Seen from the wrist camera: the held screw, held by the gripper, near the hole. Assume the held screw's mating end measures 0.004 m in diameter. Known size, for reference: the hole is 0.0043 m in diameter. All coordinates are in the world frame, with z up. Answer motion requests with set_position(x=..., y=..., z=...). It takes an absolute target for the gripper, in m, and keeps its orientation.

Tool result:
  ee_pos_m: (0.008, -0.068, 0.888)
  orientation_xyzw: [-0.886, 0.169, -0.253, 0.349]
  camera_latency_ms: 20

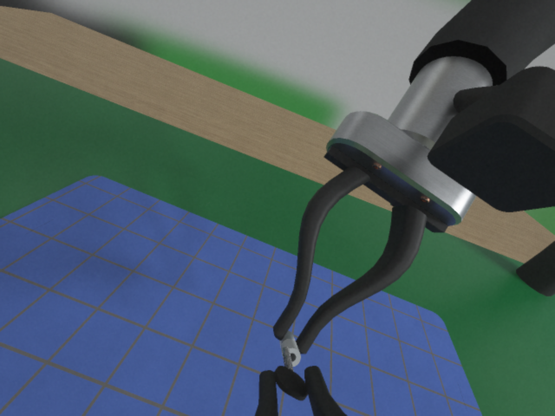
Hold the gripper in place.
set_position(x=0.008, y=-0.068, z=0.888)
